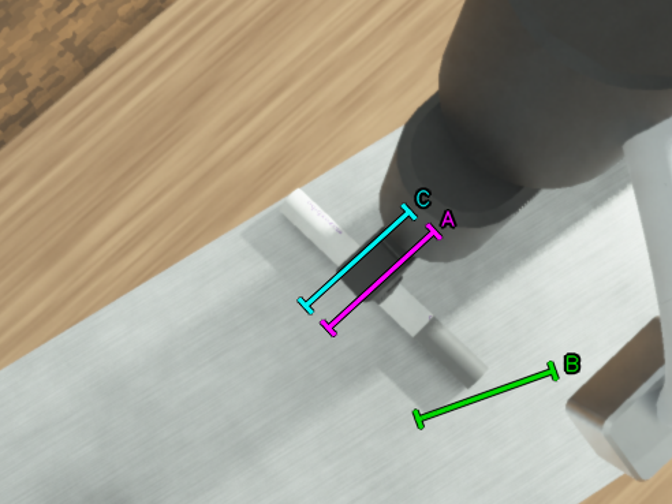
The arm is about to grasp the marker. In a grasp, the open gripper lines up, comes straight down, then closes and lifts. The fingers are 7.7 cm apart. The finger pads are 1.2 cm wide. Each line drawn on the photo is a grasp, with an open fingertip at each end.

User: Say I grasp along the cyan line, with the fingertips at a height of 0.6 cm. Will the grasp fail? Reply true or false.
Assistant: false
